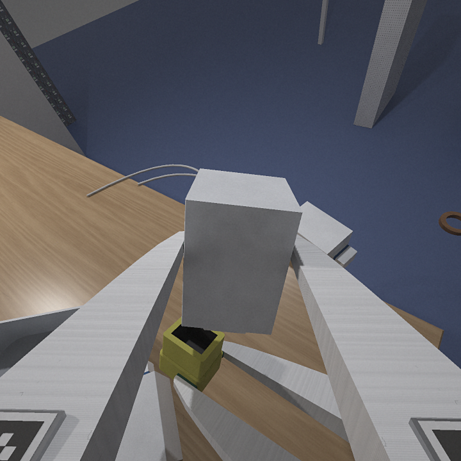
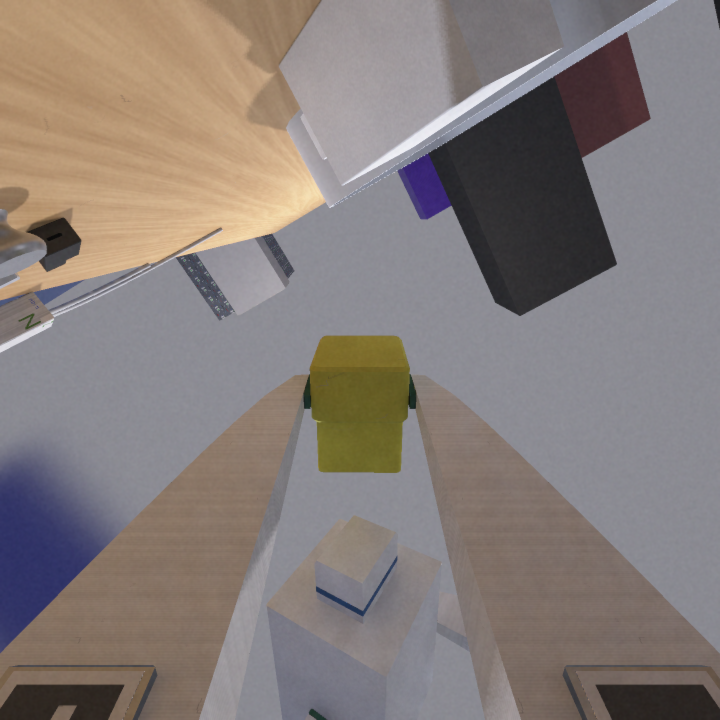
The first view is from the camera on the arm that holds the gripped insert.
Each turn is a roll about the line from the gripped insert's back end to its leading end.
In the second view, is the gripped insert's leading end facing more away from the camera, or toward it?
Toward
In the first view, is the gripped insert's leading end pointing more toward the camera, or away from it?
Away
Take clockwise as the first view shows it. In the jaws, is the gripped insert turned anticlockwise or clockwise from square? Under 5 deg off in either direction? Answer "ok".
ok
